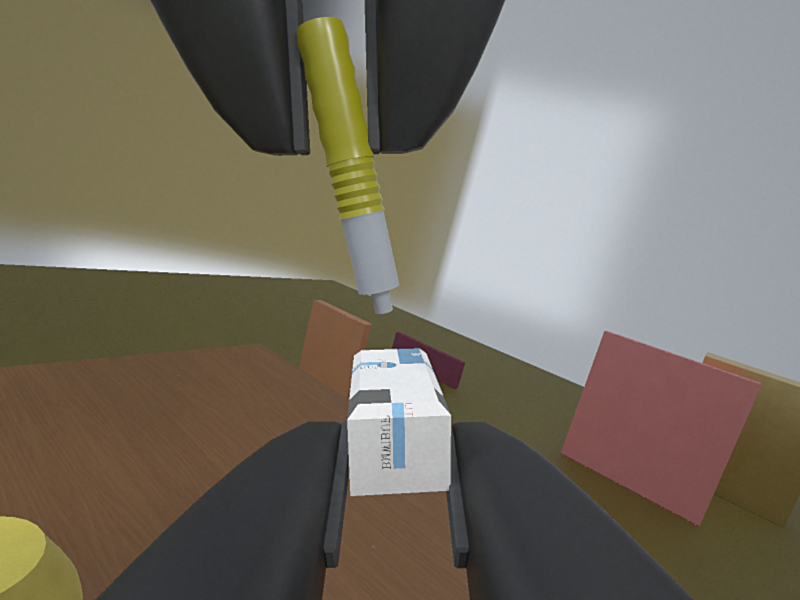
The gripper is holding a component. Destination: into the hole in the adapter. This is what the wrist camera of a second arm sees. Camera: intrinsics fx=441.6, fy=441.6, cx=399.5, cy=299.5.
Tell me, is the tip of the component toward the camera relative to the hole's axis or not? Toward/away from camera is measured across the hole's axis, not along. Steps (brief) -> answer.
Leading end at (384, 311), hole at (387, 364)
Gap along the axis ≈ 12.3 mm
Pushed straight in, it lands at (385, 369)
Its miss has a component of 4.6 px toward the camera
Scale that way ≈ 1.63 px/mm
Offset = 4.6 / 1.63 = 2.8 mm
Answer: yes
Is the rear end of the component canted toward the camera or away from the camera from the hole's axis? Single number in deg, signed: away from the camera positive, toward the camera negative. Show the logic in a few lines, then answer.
If it were straight, the component would be seen about 77° from end-on
It's seen about 77° from end-on
Its rear end leans 77 - 77 = 0°
Answer: 0
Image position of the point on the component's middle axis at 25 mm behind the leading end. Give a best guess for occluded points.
(355, 186)
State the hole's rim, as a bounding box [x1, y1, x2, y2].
[377, 361, 396, 368]
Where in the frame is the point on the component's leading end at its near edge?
(384, 313)
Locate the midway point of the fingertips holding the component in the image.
(338, 153)
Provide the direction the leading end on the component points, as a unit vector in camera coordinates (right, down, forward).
[0.21, 0.95, 0.21]
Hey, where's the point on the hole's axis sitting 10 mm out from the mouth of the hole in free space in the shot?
(386, 319)
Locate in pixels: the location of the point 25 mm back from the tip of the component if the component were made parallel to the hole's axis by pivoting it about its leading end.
(381, 183)
